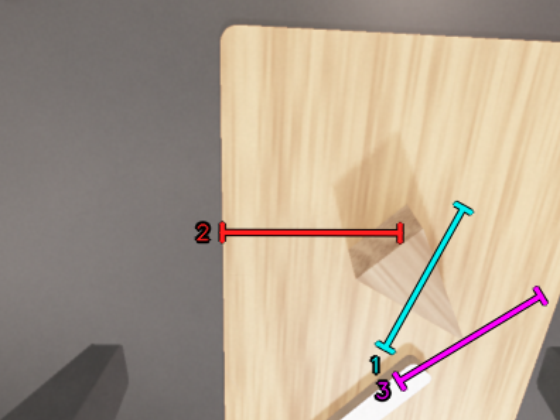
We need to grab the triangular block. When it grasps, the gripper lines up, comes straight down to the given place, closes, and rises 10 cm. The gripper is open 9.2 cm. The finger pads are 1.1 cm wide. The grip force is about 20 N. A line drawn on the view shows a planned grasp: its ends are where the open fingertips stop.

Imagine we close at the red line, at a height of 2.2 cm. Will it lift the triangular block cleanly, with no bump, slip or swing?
No
